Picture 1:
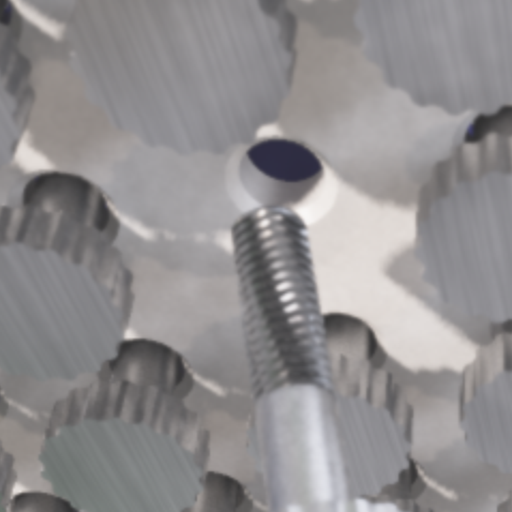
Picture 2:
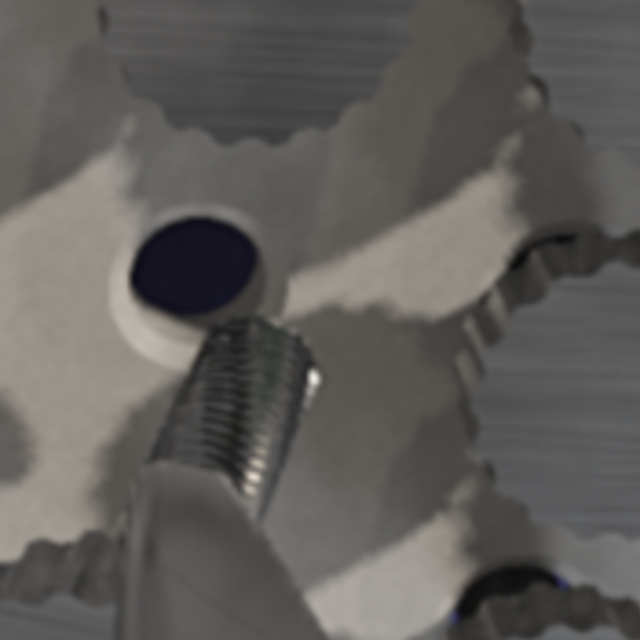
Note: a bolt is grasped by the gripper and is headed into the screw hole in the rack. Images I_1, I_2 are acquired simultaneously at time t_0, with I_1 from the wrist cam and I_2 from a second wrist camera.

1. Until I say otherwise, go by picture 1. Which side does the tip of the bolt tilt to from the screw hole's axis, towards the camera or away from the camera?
Towards
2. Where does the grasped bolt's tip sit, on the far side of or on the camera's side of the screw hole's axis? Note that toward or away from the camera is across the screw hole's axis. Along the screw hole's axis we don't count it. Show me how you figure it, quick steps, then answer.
Picture 1: tip at (268, 228), screw hole at (281, 183)
Picture 2: tip at (258, 365), screw hole at (198, 288)
Let g be the gap along the axis, d the offset away from picture 1's camera, and s the offset to the right in picture 1
s ≈ -0.6 mm
In picture 1 it looks 4.7 mm out along the axis: 0.6 g + 0.8 d = 4.7
In picture 2 it looks 5.7 mm out along the axis: 0.37 g - 0.6 d + 0.71 s = 5.7
Solving: g = 11.8 mm, d = -3.0 mm
Final answer: Camera's side
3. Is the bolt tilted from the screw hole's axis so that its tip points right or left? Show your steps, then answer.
Tip at (268, 228)
30 mm back along its center line: (308, 490)
If it were straight, that would be at (233, 445)
The difference has a component of 82.5 px right
At about 11.3 px/mm, that's 82.5 / 11.3 = 7.3 mm
Its back end leans asin(7.3 / 30) = 14° that way, so its tip points left
Final answer: Left
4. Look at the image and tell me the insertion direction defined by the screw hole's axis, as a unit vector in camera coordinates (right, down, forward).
[-0.01, -0.76, 0.65]
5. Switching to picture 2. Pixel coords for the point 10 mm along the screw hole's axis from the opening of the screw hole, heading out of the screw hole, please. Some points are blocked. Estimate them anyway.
(211, 343)
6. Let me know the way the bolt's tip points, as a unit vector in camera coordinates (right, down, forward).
[0.32, -0.47, 0.82]
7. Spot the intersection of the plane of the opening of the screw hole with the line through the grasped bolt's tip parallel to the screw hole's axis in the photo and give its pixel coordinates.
(240, 299)
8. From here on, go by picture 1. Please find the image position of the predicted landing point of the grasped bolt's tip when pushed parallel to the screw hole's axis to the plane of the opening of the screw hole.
(279, 160)
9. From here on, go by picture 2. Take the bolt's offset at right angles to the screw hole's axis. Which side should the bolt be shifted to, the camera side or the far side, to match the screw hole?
The camera side, 1.5 mm.
